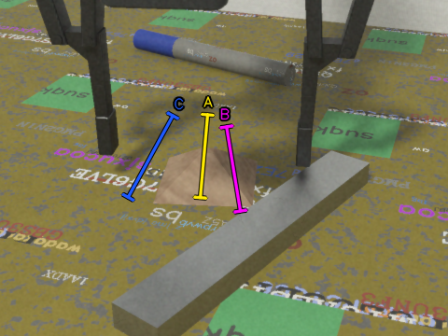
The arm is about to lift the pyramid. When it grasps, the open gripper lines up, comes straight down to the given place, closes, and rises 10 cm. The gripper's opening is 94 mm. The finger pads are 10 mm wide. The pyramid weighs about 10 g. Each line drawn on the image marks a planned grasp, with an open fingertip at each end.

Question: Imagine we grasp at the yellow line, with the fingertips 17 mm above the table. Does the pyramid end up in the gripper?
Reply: No.
